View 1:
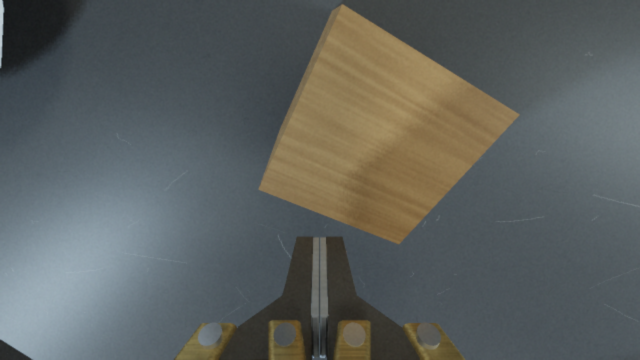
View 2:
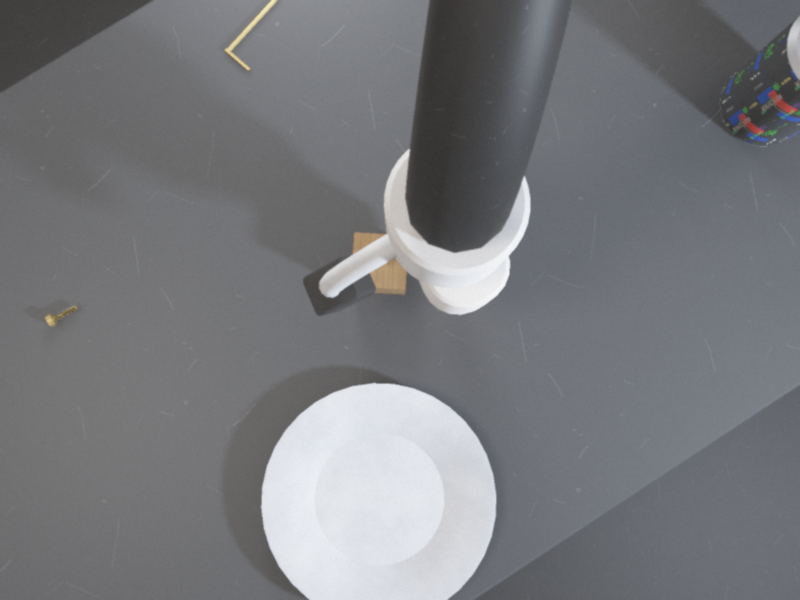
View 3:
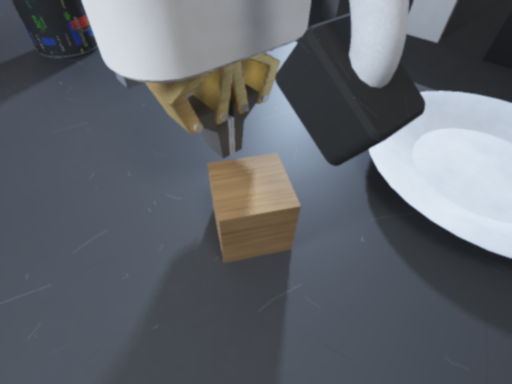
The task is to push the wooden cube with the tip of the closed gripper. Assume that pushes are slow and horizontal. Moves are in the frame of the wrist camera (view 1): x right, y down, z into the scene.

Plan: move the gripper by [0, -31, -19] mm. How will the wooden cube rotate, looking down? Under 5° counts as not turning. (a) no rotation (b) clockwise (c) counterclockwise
b

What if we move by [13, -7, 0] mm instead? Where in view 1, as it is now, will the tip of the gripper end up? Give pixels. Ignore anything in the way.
[360, 236]

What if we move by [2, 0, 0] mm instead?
[324, 258]

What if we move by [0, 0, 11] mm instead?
[319, 249]

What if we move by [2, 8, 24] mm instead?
[324, 258]

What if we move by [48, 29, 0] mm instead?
[465, 346]

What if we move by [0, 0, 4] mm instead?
[319, 255]
